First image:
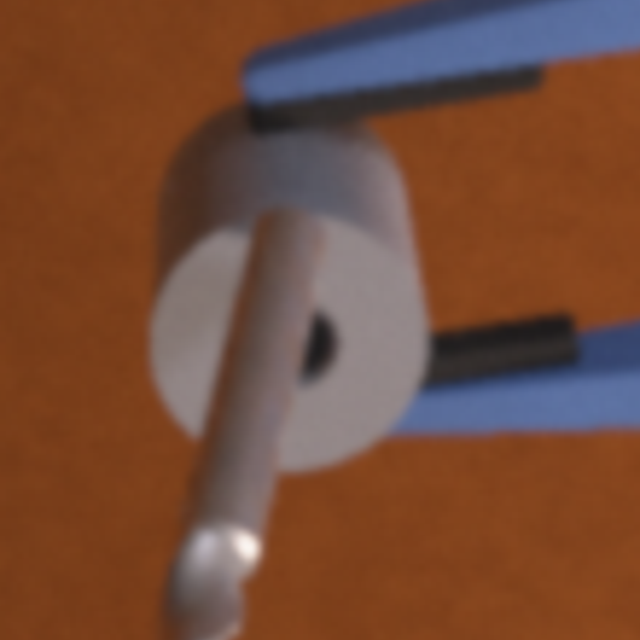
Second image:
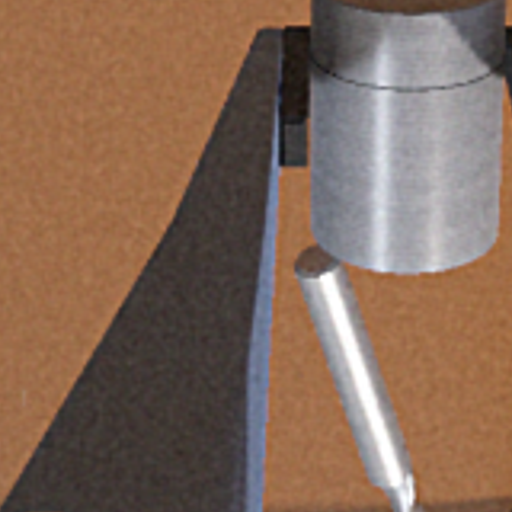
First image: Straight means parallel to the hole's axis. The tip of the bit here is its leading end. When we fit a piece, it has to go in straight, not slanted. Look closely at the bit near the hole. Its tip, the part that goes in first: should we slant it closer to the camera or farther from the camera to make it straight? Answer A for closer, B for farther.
B
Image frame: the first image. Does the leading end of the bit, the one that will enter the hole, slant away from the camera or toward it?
toward
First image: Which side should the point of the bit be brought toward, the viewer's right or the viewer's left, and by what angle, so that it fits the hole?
The viewer's left, 10.4°
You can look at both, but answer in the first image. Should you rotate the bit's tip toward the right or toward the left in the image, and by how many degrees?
Toward the left, 10.4°
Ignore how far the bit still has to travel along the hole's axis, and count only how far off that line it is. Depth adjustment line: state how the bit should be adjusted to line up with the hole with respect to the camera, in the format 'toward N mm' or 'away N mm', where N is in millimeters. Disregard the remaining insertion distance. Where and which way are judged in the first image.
away 8.1 mm
